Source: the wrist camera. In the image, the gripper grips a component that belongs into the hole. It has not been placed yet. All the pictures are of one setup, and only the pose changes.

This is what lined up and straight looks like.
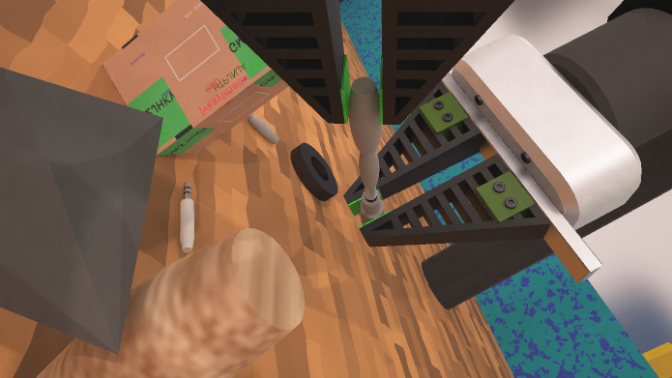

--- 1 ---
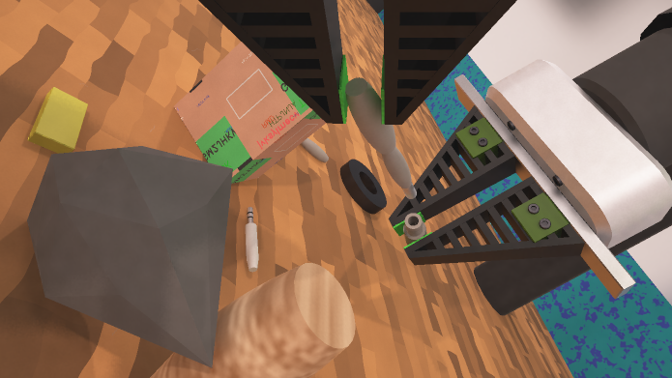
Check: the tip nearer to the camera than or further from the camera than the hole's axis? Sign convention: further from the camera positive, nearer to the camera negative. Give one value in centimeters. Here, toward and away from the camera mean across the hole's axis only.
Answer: 0.00

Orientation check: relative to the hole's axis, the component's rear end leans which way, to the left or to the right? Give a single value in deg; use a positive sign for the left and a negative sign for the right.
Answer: 8.5
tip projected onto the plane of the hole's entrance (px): (415, 220)
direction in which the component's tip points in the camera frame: [0.33, 0.52, 0.79]
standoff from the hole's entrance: 2.73 cm

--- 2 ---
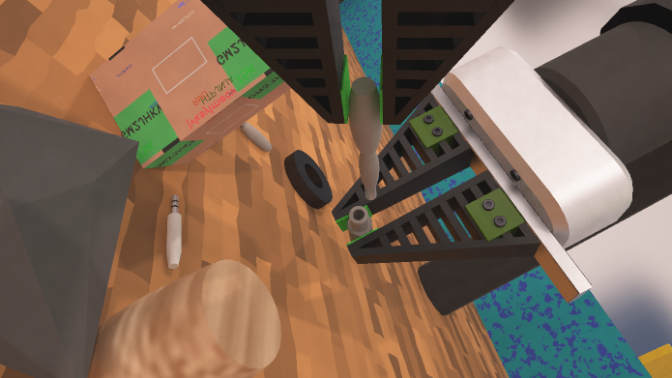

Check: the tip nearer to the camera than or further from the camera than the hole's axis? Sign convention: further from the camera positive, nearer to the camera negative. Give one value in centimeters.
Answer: 0.70

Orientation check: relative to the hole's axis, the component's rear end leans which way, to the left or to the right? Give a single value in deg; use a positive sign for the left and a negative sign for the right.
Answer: 0.0
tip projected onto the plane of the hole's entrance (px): (371, 198)
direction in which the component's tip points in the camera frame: [0.06, 0.53, 0.84]
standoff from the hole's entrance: 0.24 cm
